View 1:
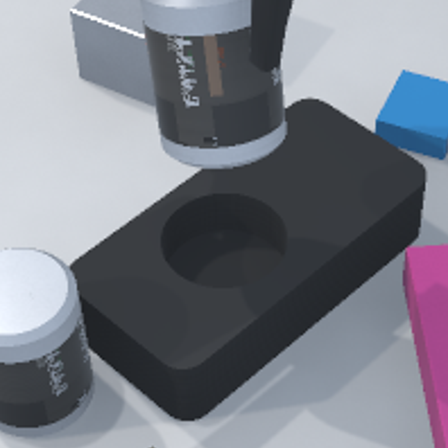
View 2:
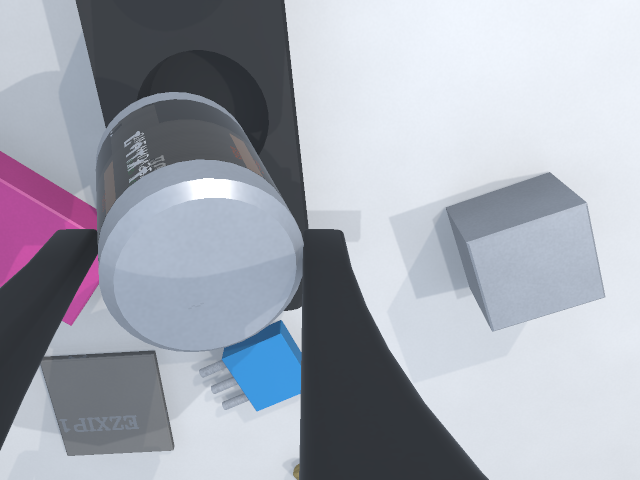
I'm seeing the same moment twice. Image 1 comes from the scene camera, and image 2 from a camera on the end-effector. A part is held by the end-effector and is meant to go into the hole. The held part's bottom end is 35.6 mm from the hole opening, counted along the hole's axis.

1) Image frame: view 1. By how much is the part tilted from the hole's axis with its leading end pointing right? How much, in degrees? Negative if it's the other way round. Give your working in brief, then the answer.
Leading end at (224, 143)
30 mm back along its center line: (211, 30)
If it were straight, that would be at (220, 50)
The difference has a component of 8.8 px left
At about 4.24 px/mm, that's 8.8 / 4.24 = 2.1 mm
Its back end leans asin(2.1 / 30) = 4° that way, so its leading end points right
=> 4
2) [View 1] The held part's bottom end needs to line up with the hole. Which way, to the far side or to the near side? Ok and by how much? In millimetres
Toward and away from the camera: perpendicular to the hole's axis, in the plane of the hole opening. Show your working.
View 1: leading end at (224, 143), hole at (224, 239)
View 2: leading end at (175, 163), hole at (202, 119)
Let g be the gap along the axis, d the offset away from view 1's camera, and s the offset to the right in view 1
s ≈ 1.2 mm
In view 1 it looks 24.2 mm out along the axis: 0.66 g + 0.75 d = 24.2
In view 2 it looks 0.7 mm across the axis (right is positive): 1.0 d + 0.02 s = 0.7
Solving: g = 35.9 mm, d = 0.7 mm
=> near side, 0.7 mm
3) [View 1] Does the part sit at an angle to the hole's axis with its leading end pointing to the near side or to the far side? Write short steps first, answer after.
Leading end at (224, 143)
30 mm back along its center line: (211, 30)
If it were straight, that would be at (220, 50)
The difference has a component of 25.9 px to the far side
At about 2.77 px/mm, that's 25.9 / 2.77 = 9.4 mm
Its back end leans asin(9.4 / 30) = 18° that way, so its leading end points to the near side
=> near side
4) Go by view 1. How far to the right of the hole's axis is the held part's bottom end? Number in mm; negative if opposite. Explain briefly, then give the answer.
Leading end at (224, 143), hole at (224, 239)
Gap along the axis ≈ 35.6 mm
Pushed straight in, it lands at (228, 237)
Its miss has a component of 4.5 px right
Scale that way ≈ 3.68 px/mm
Offset = 4.5 / 3.68 = 1.2 mm
=> 1.2
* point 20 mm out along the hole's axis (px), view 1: (221, 188)
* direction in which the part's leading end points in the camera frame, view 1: [0.10, 0.83, 0.55]
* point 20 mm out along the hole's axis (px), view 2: (188, 138)
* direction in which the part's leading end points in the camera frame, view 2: [-0.29, -0.51, 0.81]
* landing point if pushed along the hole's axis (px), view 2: (202, 124)
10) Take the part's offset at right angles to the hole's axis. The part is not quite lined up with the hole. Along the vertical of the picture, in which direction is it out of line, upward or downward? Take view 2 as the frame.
Downward
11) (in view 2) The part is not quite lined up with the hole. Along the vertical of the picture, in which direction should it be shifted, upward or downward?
Upward
